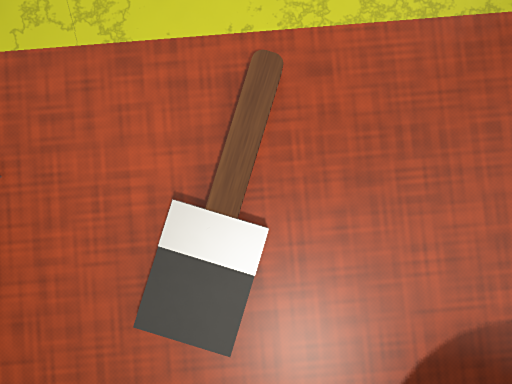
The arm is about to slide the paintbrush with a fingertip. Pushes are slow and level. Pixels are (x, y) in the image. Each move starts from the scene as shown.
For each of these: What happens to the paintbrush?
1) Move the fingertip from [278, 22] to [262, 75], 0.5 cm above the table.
It slides along with almost no turn.
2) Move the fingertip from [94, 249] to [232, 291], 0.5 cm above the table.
It slides, and turns counterclockwise by about 30° (seen from above).
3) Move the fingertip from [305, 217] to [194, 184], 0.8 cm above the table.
It slides, and turns counterclockwise by about 25° (seen from above).
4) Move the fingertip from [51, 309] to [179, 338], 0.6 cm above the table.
It slides, and turns counterclockwise by about 15° (seen from above).
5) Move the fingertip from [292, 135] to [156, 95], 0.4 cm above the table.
It slides, and turns counterclockwise by about 40° (seen from above).
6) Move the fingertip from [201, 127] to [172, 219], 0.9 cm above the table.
It slides, and turns counterclockwise by about 10° (seen from above).
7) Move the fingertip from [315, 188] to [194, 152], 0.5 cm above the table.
It slides, and turns counterclockwise by about 30° (seen from above).
